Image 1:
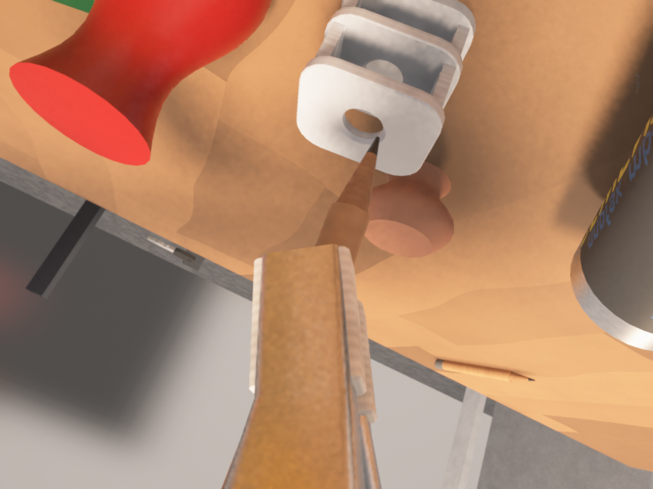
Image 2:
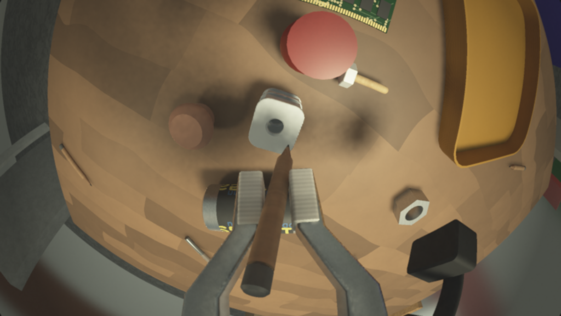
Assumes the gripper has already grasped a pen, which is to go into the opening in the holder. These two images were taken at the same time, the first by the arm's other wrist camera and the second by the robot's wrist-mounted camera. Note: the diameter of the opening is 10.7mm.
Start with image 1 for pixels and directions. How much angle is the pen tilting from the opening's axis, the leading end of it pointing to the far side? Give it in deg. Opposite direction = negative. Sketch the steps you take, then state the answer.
Leading end at [377, 137]
20 mm back along its center line: [348, 218]
If it were straight, that would be at [346, 213]
The difference has a component of 4.2 px to the far side
At about 2.21 px/mm, that's 4.2 / 2.21 = 1.9 mm
Its tail end leans asin(1.9 / 20) = 5° that way, so its leading end points to the near side
Answer: -5
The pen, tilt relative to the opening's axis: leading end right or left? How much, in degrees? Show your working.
Leading end at [377, 137]
20 mm back along its center line: [348, 218]
If it were straight, that would be at [346, 213]
The difference has a component of 3.5 px right
At about 4.91 px/mm, that's 3.5 / 4.91 = 0.7 mm
Its tail end leans asin(0.7 / 20) = 2° that way, so its leading end points left
Answer: 2 degrees left
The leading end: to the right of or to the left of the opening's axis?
Right
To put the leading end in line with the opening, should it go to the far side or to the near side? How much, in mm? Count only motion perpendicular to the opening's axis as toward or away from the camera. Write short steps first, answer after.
Image 1: leading end at [377, 137], opening at [361, 127]
Image 2: leading end at [288, 145], opening at [275, 127]
Let g be the gap along the axis, d the offset away from image 1's camera, and s the offset to the right in image 1
s ≈ 4.5 mm
In image 1 it looks 0.6 mm out along the axis: 0.8 g + 0.61 d - 0.01 s = 0.6
In image 2 it looks 9.5 mm across the axis (right is positive): -0.98 d - 0.2 s = 9.5
Solving: g = 8.9 mm, d = -10.6 mm
Answer: 10.6 mm to the far side
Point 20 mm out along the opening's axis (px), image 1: [332, 192]
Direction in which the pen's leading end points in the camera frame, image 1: [0.34, -0.90, 0.29]
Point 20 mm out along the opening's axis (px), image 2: [273, 141]
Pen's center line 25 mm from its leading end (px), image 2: [283, 168]
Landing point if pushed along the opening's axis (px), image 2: [288, 138]
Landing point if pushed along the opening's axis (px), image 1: [390, 107]
